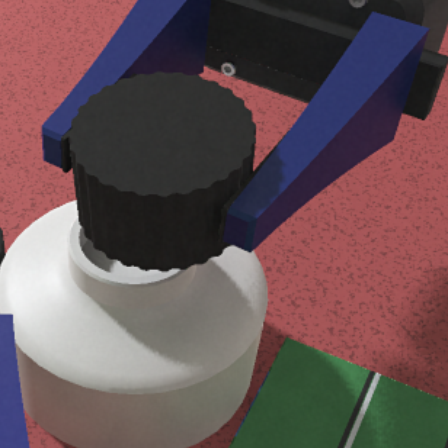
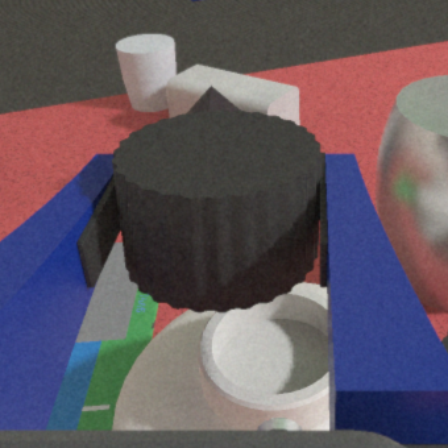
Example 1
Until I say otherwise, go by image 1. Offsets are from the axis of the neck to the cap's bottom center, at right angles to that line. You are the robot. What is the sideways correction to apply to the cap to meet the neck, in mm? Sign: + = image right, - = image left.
-7.4 mm

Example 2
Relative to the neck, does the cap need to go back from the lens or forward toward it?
Back from the lens, 10.9 mm.

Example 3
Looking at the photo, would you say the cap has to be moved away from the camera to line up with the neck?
Yes

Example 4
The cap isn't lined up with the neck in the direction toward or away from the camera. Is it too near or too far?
Too near

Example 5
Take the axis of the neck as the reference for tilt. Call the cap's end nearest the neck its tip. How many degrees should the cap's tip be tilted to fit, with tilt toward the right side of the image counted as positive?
-3°

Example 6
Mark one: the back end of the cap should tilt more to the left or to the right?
right

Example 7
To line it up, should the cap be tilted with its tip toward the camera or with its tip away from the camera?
Tilt it 4° with its tip toward the camera.

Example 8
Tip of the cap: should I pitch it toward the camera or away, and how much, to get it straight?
Toward, 4°
